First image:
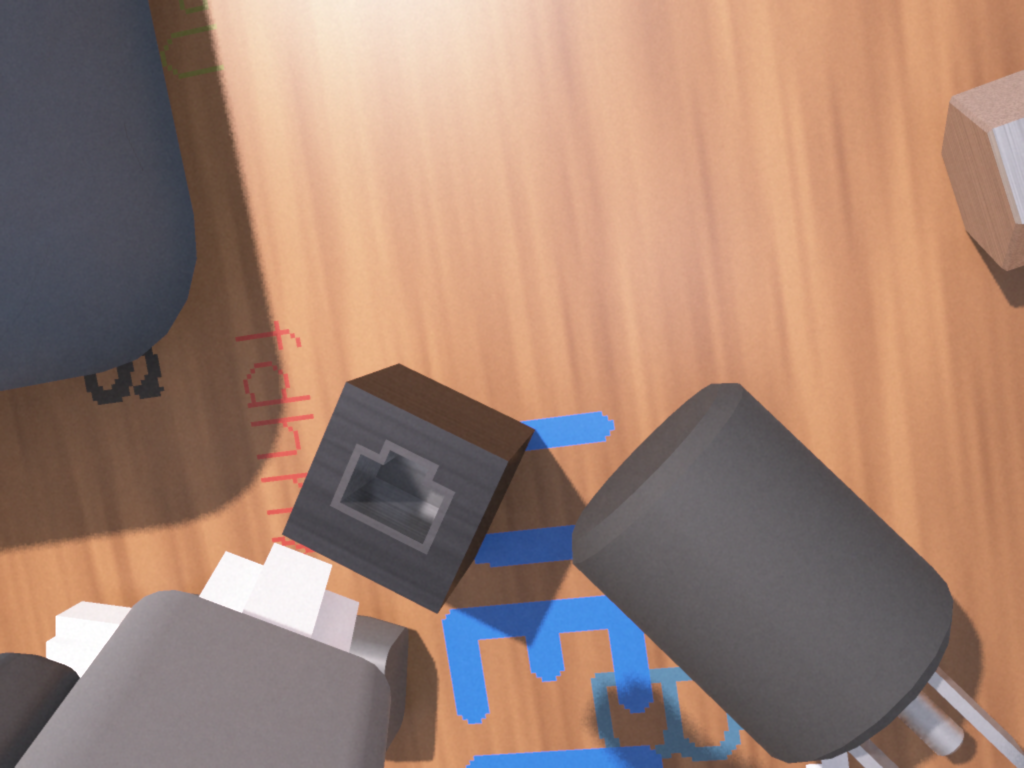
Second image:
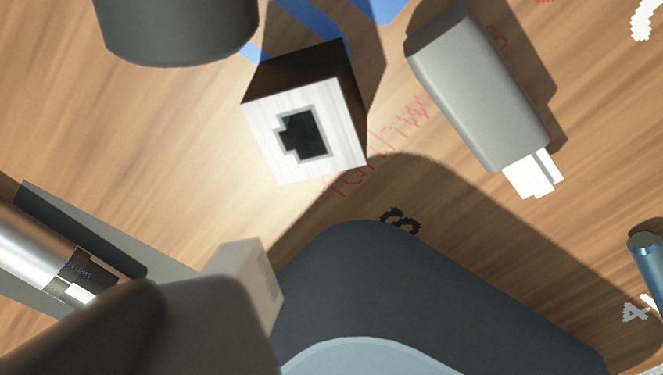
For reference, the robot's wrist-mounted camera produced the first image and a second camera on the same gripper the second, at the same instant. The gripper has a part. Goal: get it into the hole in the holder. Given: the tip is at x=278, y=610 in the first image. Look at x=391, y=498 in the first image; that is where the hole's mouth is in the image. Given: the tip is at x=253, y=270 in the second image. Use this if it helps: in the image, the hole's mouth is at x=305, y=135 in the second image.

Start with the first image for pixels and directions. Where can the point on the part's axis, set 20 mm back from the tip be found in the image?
x=223, y=754
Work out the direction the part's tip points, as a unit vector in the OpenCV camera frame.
[-0.07, -0.21, 0.97]
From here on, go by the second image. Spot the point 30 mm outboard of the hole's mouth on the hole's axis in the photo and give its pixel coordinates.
x=287, y=223
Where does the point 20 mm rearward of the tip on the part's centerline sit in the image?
x=201, y=364
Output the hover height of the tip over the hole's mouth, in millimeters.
43.2 mm
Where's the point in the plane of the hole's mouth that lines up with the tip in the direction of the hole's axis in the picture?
x=290, y=129
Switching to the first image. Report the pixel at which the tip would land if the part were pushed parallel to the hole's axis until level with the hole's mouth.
x=417, y=489
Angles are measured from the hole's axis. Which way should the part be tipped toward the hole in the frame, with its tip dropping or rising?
dropping
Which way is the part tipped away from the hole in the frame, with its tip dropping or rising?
rising
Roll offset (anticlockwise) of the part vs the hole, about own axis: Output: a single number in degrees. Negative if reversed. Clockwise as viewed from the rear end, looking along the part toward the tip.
0
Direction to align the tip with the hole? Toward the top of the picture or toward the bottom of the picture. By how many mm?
down, 1.4 mm
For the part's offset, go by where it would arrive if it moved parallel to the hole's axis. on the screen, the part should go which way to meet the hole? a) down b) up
a
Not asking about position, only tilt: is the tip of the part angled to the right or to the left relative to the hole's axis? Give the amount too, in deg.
left, 14°
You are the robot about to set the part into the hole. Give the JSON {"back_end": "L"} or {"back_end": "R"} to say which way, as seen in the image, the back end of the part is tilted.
{"back_end": "R"}
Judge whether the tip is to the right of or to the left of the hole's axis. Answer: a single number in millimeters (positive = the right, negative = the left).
3.5
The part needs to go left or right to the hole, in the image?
Left
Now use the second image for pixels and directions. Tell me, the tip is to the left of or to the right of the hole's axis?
left
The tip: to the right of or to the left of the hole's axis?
left
